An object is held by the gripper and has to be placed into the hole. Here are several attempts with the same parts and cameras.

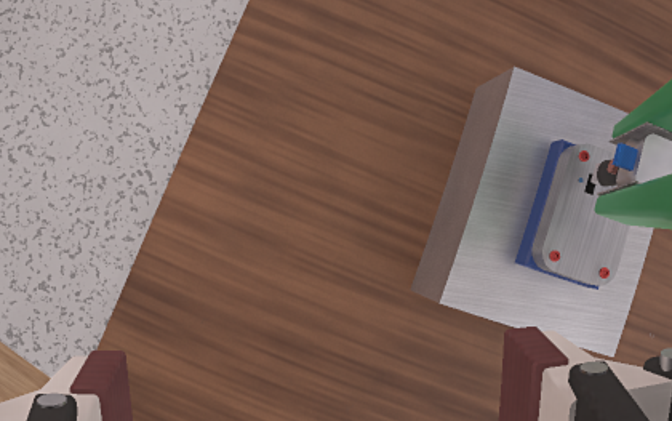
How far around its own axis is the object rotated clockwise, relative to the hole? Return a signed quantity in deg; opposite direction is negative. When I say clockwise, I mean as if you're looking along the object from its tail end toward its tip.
0
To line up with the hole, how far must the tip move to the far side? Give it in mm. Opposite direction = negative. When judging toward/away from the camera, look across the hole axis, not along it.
+0.9
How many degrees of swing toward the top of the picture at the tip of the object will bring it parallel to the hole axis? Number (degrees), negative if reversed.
0
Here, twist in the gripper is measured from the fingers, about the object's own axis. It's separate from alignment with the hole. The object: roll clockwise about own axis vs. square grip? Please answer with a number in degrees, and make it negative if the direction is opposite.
-1
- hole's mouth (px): (591, 184)
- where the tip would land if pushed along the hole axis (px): (588, 175)

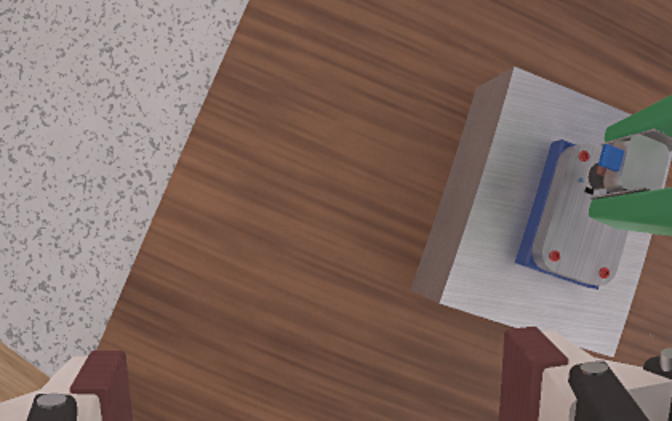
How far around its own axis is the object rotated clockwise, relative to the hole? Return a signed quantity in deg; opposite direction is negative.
0
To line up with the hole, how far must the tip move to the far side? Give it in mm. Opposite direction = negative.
+3.8
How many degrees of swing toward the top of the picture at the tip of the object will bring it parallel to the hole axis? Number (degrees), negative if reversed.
+2
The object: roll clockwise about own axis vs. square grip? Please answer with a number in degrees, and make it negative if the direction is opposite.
0
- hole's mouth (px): (591, 184)
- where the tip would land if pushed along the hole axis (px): (581, 178)

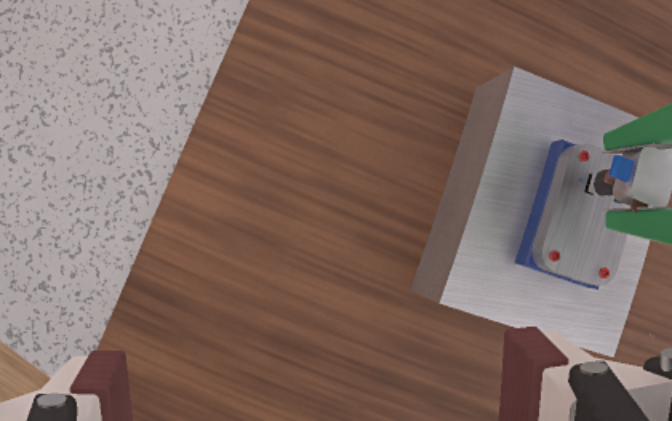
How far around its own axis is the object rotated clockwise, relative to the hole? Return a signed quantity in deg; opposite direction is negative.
0
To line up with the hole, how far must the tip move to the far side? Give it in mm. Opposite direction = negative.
0.0
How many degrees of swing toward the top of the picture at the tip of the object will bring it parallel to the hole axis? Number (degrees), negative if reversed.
0
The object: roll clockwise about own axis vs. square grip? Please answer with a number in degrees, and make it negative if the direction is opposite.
+19
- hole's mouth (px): (591, 184)
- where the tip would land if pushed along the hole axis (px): (591, 184)

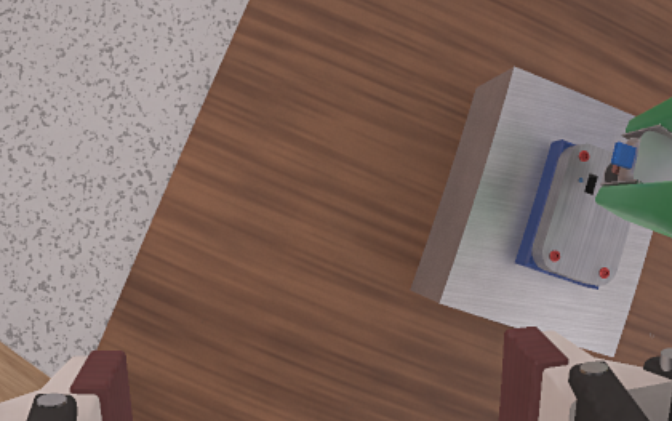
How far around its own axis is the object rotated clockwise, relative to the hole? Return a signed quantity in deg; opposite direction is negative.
-1
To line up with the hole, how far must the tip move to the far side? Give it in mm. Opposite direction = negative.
-2.8
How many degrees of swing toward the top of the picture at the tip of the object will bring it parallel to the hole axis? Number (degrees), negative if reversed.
+4
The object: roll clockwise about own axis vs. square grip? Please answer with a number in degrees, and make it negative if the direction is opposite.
-10
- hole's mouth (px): (591, 184)
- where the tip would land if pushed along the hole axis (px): (597, 179)
